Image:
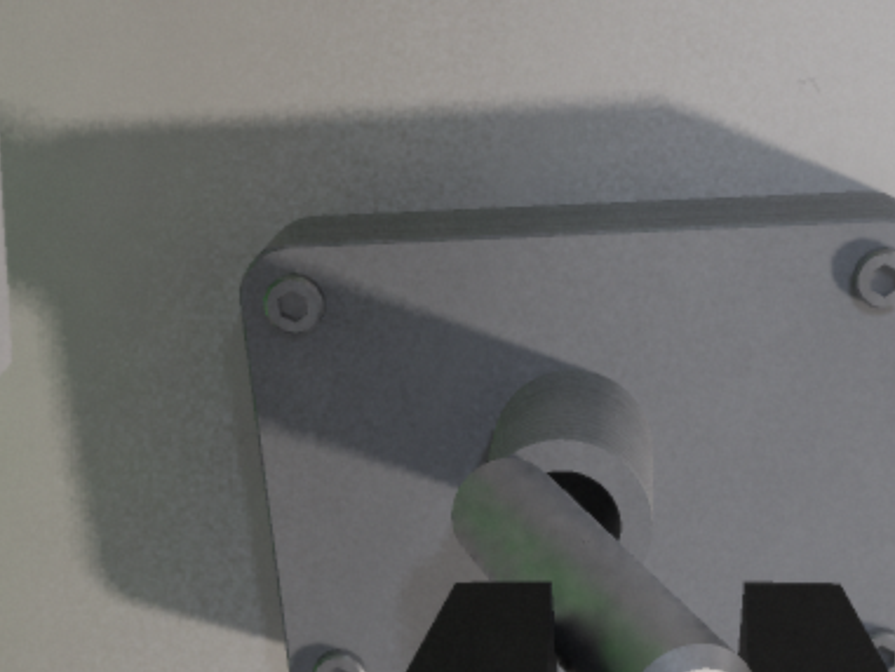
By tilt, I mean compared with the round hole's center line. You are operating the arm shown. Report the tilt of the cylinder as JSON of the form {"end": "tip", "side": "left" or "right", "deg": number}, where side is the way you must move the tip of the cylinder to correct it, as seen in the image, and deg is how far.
{"end": "tip", "side": "right", "deg": 20}

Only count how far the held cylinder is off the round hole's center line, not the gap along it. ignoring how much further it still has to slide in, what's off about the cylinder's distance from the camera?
it's too close

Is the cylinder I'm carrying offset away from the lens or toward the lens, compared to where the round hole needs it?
It's offset toward the lens.

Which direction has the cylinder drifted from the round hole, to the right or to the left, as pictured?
It has drifted to the left.

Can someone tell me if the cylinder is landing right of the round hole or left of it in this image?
It's landing left of it.

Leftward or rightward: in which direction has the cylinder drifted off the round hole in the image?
Leftward

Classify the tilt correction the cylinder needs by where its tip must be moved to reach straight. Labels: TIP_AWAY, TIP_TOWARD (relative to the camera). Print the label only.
TIP_TOWARD

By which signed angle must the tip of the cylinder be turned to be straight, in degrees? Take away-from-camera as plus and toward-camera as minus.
-4°
